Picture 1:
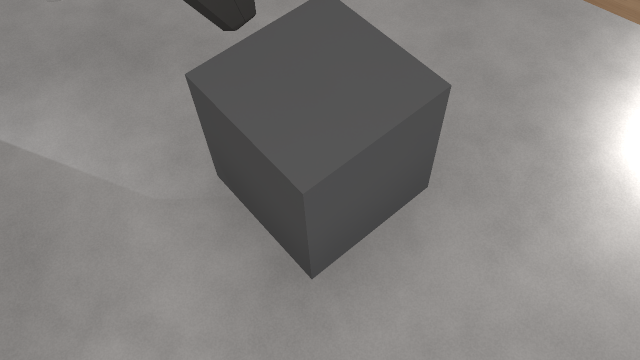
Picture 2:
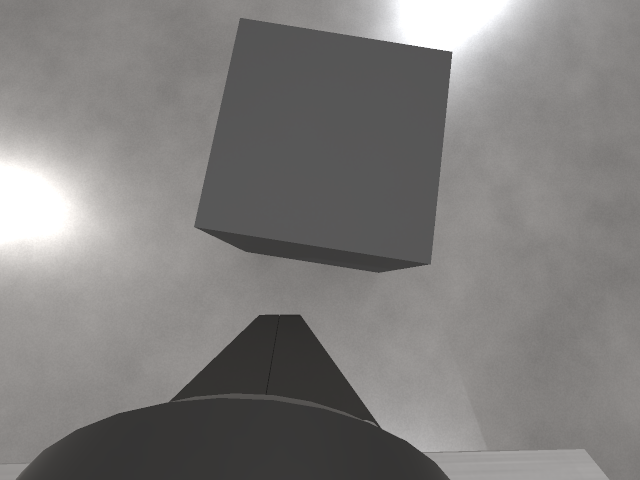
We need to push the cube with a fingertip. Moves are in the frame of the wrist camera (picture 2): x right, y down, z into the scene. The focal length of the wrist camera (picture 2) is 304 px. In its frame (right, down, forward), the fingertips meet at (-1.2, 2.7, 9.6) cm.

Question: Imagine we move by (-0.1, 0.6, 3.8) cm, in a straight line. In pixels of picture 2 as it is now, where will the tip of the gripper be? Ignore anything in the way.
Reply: (289, 313)

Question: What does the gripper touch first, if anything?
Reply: Nothing

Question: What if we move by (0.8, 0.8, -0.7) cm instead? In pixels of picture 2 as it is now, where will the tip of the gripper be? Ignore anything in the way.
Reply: (303, 358)

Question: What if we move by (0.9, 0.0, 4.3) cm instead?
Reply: (312, 298)

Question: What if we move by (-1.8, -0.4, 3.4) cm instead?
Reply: (249, 292)

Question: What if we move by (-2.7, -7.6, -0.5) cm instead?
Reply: (186, 72)

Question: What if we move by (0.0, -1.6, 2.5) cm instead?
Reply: (288, 267)
